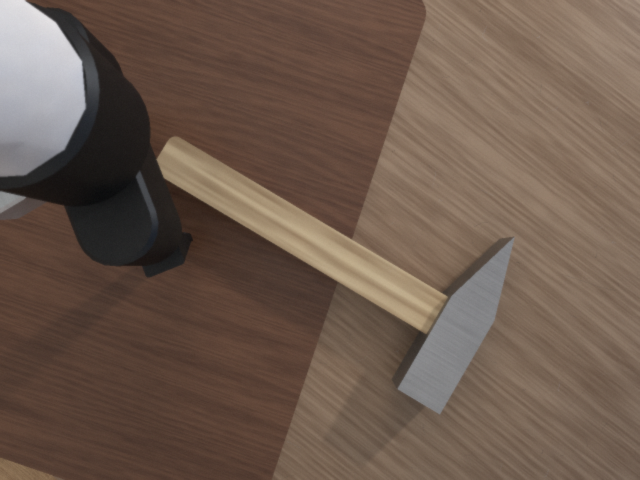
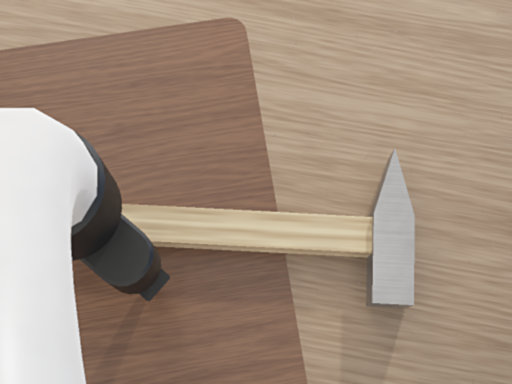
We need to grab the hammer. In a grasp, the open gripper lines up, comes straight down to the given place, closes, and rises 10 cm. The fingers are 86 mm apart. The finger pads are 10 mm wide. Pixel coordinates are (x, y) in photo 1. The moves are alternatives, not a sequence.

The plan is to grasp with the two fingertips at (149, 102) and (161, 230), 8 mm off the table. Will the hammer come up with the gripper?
No

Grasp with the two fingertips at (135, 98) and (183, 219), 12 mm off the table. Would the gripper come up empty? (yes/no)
yes
